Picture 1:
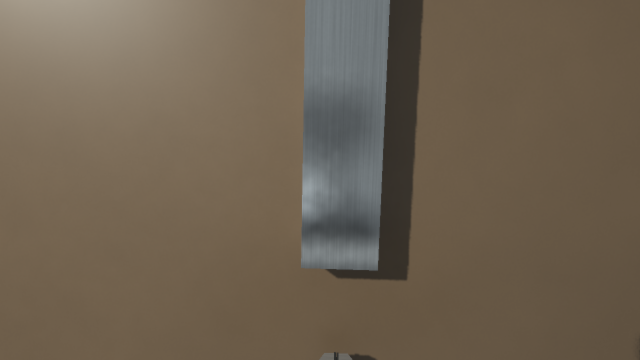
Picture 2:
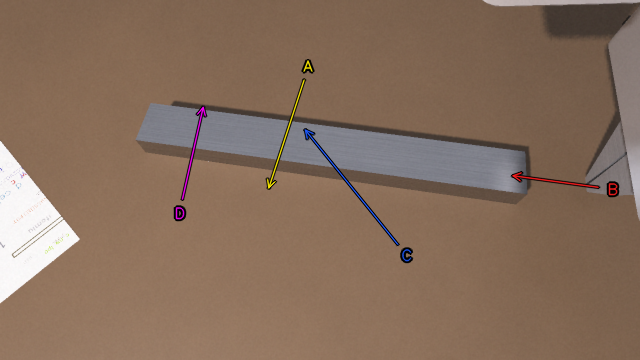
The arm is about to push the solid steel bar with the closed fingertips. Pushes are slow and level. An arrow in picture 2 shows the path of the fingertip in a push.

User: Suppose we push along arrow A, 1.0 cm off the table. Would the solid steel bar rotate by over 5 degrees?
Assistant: Yes.

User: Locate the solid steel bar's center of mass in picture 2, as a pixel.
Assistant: [327, 152]
